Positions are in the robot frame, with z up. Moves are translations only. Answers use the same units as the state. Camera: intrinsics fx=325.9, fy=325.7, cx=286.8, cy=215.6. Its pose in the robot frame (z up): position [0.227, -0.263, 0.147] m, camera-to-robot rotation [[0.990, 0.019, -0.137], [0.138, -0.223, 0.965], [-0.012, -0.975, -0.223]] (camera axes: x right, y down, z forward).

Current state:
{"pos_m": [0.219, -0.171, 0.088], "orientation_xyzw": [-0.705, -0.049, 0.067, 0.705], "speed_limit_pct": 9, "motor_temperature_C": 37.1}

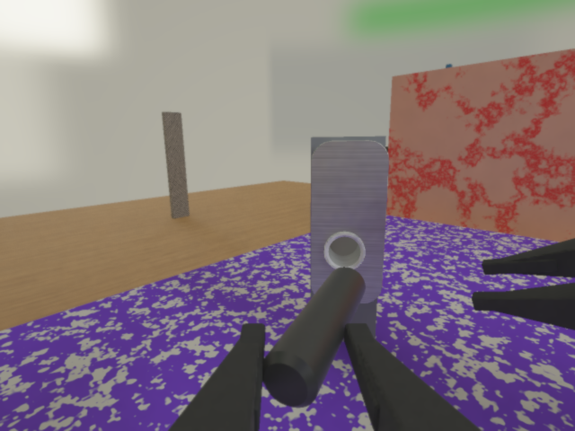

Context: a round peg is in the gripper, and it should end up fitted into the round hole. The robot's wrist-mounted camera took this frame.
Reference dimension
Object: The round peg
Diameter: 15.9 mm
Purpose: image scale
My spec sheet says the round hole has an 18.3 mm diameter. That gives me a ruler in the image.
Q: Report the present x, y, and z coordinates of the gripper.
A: [0.219, -0.171, 0.088]
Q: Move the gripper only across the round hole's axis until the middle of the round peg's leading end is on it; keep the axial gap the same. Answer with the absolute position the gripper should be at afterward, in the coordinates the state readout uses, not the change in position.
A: [0.219, -0.171, 0.084]
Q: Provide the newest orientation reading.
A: [-0.705, -0.049, 0.067, 0.705]
